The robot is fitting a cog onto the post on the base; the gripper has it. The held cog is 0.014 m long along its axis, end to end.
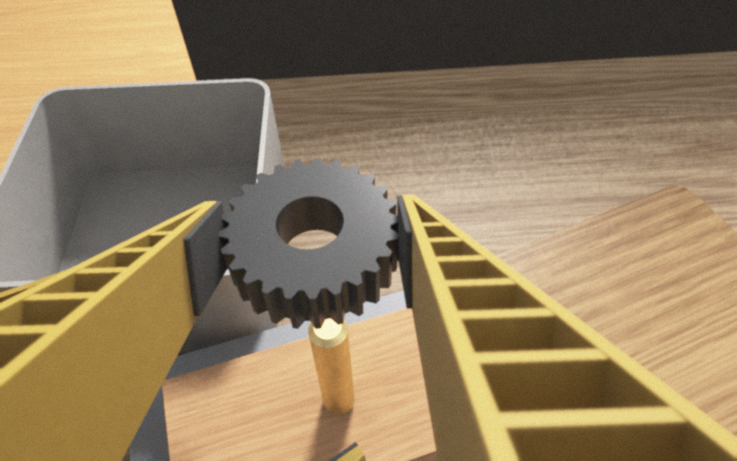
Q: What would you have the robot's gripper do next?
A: Move the cog 1.5 mm further from the camera. Then guide it straight on.

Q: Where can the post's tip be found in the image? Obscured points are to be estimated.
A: [327, 326]

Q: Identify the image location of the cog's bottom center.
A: [314, 255]

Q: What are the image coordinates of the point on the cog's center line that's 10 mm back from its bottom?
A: [311, 231]

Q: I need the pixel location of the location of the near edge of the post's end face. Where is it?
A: [329, 338]

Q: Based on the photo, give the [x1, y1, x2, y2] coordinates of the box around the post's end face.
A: [313, 314, 341, 339]

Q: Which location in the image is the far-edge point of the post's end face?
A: [325, 314]

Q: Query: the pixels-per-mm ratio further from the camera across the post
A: 2.8

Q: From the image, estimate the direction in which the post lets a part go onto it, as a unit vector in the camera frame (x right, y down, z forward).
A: [0.02, 0.62, 0.79]

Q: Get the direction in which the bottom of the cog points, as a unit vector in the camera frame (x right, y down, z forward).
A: [0.02, 0.62, 0.78]

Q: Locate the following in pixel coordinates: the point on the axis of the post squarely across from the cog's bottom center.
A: [315, 250]

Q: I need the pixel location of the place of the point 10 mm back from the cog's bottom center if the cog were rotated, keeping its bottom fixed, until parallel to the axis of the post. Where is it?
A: [311, 231]

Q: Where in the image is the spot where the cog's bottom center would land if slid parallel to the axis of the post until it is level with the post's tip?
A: [326, 330]
